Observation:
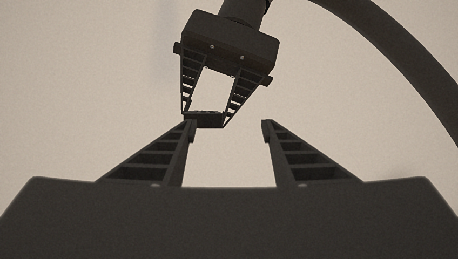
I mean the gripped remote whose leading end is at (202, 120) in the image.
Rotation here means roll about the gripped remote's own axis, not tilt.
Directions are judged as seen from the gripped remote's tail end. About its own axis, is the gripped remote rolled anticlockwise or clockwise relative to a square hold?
clockwise
